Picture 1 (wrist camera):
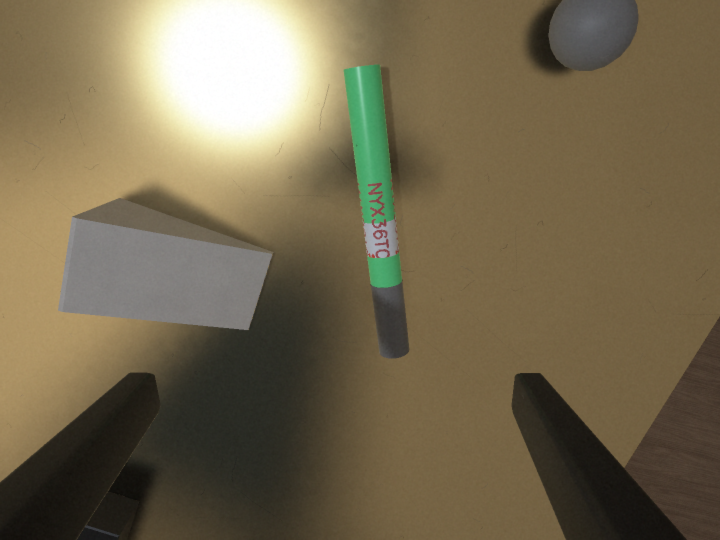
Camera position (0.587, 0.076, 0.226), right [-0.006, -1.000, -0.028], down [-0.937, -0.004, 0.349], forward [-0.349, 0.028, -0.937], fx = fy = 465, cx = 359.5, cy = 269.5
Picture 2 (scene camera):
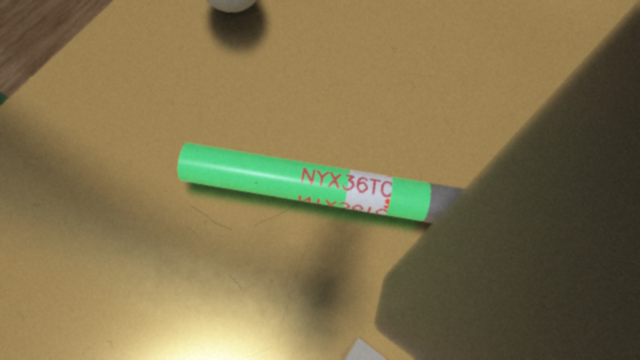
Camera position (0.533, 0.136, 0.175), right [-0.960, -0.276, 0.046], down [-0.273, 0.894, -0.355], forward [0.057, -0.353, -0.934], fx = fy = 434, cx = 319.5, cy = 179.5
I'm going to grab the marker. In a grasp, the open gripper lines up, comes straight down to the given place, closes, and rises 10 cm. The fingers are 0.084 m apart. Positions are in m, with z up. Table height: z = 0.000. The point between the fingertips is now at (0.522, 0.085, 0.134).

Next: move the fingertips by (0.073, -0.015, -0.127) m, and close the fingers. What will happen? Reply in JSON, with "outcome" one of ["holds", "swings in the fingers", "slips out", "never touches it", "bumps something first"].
{"outcome": "holds"}
